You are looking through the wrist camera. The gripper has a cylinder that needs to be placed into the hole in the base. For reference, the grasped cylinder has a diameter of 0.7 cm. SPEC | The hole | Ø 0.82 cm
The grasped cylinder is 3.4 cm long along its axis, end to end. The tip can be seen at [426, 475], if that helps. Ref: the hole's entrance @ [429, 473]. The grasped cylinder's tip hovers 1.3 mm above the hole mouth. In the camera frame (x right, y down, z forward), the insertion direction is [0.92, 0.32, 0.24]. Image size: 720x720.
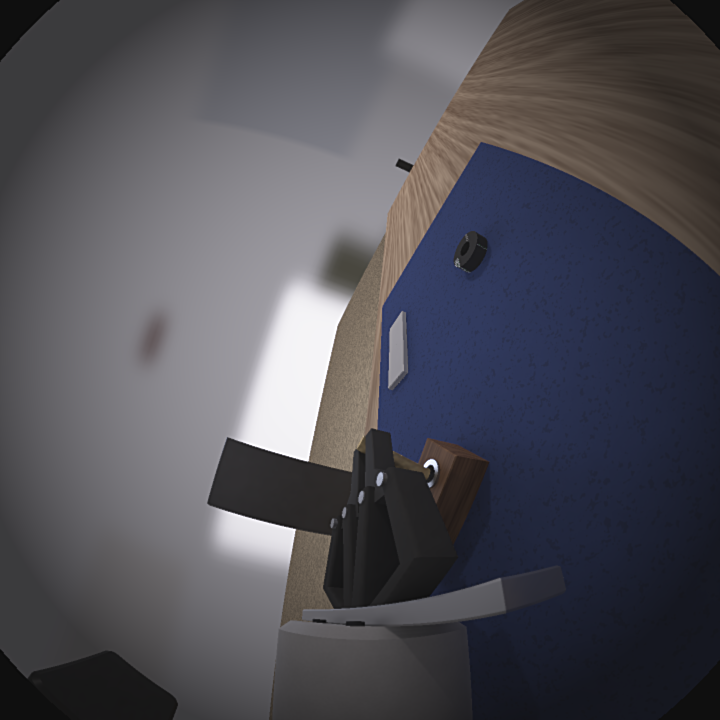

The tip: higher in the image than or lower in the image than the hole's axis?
lower
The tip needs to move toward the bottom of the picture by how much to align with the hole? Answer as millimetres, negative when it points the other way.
-1
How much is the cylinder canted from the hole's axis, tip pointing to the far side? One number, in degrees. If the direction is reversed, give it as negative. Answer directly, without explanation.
-11
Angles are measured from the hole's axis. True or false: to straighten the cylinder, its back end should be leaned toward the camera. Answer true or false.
true
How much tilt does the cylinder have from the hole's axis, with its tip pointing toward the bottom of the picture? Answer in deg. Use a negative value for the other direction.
15
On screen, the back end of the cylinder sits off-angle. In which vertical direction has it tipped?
Up
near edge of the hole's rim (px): [434, 474]
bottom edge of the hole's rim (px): [427, 482]
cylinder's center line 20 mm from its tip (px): [387, 456]
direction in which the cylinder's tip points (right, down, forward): [0.87, 0.49, -0.04]
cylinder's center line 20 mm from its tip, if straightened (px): [386, 468]
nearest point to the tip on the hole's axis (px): [426, 473]
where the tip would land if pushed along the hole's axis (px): [428, 476]
